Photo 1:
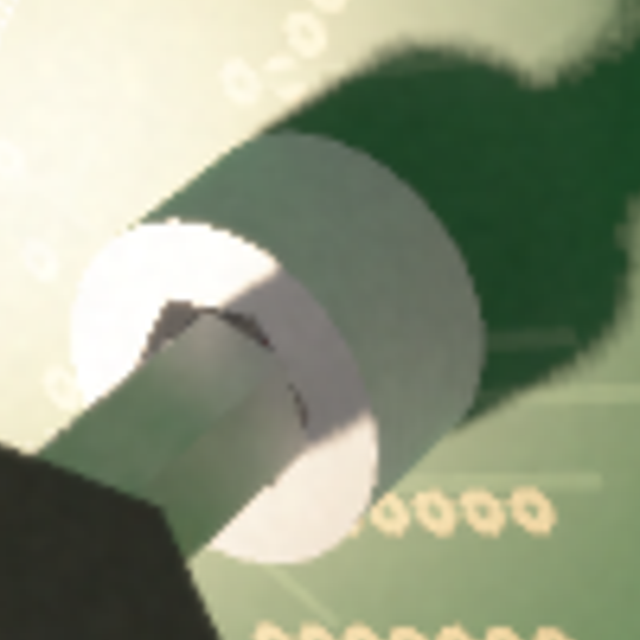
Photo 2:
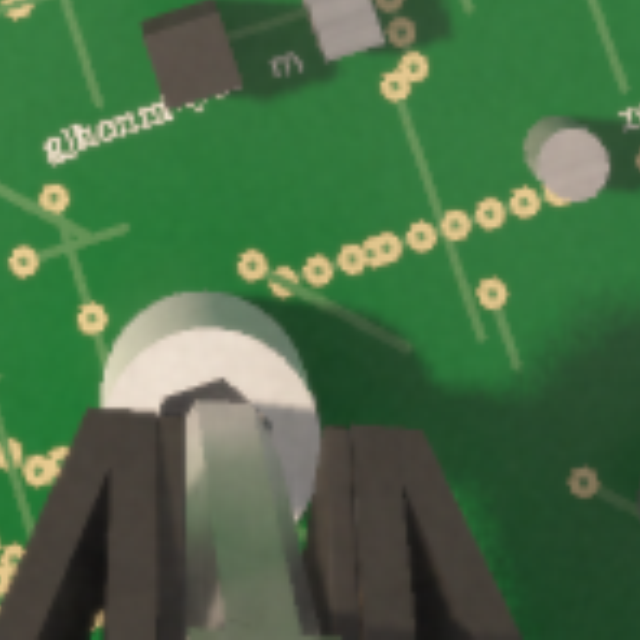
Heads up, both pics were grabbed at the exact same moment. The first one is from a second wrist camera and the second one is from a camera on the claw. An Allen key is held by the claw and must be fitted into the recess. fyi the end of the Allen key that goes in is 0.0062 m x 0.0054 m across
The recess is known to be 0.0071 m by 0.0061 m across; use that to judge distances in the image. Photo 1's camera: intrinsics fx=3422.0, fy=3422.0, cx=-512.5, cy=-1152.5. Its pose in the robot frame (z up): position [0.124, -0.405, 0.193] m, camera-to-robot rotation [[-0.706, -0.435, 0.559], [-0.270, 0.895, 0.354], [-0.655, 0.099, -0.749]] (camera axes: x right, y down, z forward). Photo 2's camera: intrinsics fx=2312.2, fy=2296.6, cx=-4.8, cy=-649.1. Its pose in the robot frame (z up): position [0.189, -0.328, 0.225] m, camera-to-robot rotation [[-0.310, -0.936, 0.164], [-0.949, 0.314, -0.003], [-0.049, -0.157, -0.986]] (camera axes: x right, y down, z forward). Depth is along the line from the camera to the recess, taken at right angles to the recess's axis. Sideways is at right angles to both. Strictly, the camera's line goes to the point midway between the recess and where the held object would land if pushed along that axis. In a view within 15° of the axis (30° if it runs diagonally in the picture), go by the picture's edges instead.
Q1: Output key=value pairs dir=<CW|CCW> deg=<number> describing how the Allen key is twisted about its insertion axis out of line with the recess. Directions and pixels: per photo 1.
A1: dir=CW deg=21.1
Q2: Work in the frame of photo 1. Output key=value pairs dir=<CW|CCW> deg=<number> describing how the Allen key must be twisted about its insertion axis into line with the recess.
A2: dir=CCW deg=21.1
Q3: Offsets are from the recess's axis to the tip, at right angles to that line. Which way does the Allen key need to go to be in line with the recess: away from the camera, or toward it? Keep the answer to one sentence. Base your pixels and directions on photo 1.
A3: It needs to go away from the camera.
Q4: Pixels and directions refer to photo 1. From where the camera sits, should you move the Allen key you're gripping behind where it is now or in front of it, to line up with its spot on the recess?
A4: Behind
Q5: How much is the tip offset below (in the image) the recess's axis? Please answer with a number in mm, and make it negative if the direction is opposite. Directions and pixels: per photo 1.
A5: 0.4
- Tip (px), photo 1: (234, 394)
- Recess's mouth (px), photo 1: (219, 391)
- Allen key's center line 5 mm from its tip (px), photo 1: (163, 458)
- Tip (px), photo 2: (222, 451)
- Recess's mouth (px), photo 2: (211, 443)
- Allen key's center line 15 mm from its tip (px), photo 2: (237, 549)
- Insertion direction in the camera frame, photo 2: [0.05, 0.16, 0.99]
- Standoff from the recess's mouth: 0.1 mm
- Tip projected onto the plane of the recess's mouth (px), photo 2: (222, 451)
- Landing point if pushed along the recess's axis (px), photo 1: (237, 392)
